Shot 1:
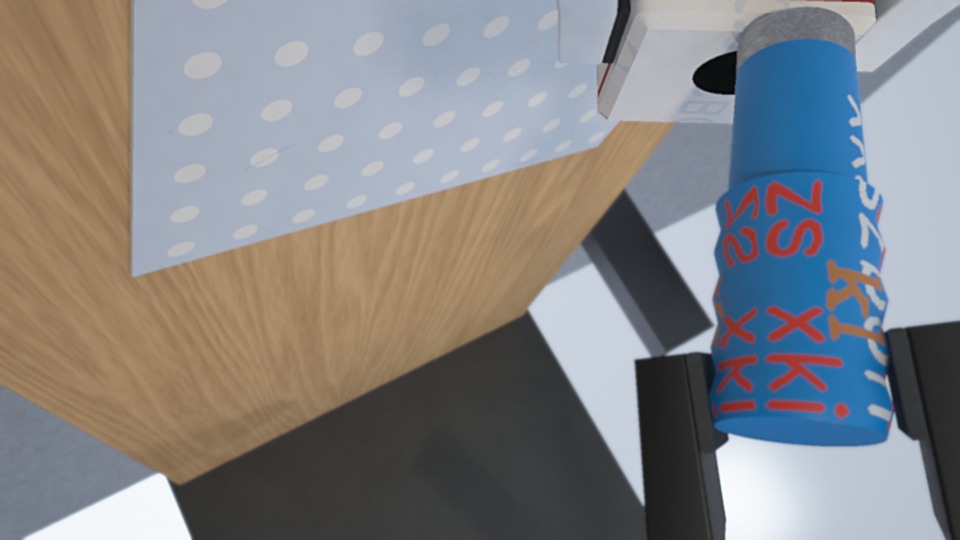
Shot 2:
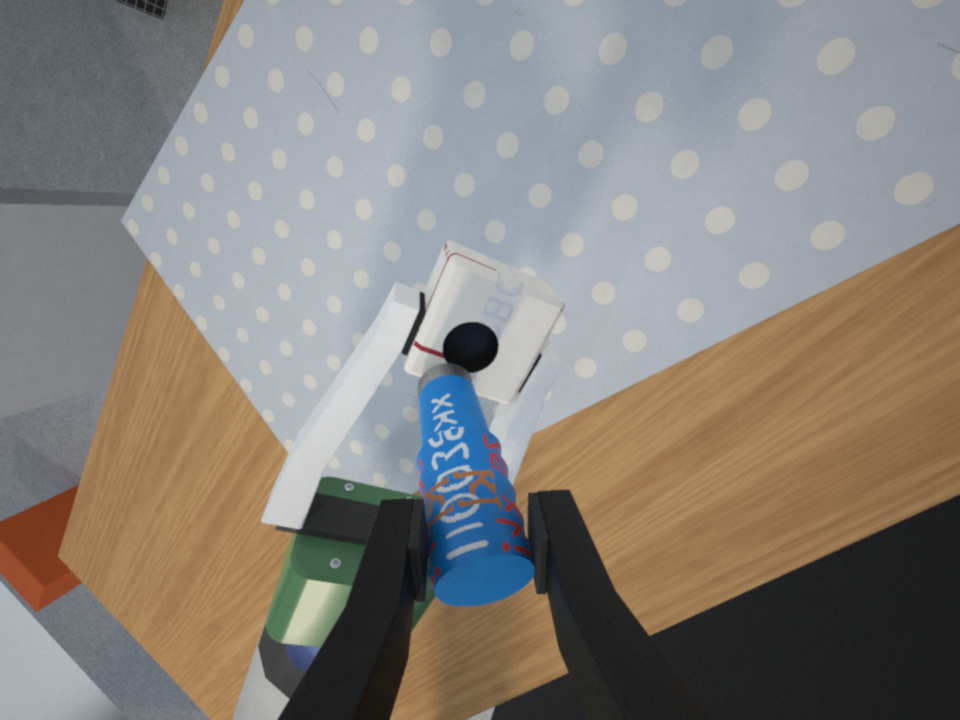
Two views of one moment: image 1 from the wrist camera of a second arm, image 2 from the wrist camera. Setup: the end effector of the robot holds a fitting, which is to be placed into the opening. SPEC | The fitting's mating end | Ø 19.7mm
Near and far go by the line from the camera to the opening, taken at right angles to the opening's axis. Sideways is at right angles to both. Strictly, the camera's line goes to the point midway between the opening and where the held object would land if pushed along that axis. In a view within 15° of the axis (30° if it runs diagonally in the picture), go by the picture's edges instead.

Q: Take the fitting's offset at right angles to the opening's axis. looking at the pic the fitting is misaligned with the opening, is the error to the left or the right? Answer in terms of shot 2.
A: to the left
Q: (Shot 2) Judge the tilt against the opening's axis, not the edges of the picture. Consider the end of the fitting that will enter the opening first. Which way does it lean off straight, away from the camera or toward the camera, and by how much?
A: Toward the camera, 10°
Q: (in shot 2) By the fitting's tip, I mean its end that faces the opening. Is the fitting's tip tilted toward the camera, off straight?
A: Yes.
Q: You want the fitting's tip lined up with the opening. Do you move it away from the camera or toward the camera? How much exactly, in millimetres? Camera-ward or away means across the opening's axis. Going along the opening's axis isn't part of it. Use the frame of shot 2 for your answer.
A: 11.0 mm toward
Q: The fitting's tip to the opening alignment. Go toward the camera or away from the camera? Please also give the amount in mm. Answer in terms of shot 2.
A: 11.0 mm toward
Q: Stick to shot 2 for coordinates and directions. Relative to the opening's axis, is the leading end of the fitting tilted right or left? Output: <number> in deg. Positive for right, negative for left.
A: -1
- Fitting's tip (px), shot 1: (794, 42)
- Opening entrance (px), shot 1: (742, 73)
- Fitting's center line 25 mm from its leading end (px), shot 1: (795, 162)
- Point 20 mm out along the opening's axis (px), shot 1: (747, 165)
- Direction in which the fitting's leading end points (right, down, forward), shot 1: [0.14, -0.93, 0.34]
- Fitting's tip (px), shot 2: (444, 384)
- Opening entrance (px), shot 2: (470, 348)
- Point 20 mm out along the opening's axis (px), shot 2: (479, 376)
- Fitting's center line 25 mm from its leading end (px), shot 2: (455, 435)
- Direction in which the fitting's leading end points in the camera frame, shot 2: [-0.19, -0.61, 0.77]
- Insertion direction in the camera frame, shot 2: [-0.15, -0.47, 0.87]
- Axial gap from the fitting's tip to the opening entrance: 1.8 mm
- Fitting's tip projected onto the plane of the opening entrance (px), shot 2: (444, 381)
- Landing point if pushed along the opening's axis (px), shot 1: (793, 33)
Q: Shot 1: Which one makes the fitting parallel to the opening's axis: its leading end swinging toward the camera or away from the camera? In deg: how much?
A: 10 degrees toward
